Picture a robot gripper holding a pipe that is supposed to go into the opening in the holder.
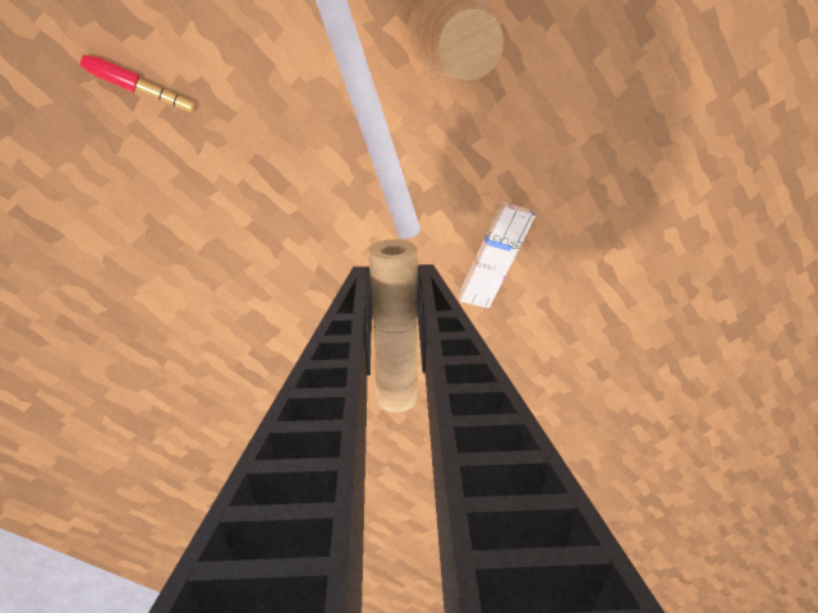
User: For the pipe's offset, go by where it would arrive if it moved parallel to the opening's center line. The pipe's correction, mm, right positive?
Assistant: -4.8 mm
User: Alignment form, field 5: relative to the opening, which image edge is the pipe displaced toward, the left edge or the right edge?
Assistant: Right edge
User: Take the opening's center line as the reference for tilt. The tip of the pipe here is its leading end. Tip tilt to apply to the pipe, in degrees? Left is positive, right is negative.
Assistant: +16.2°
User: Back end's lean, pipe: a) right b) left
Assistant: b
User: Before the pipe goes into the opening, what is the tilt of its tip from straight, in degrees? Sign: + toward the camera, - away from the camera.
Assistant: -5.1°
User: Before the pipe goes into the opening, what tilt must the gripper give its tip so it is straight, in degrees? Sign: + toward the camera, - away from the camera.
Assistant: +5.1°
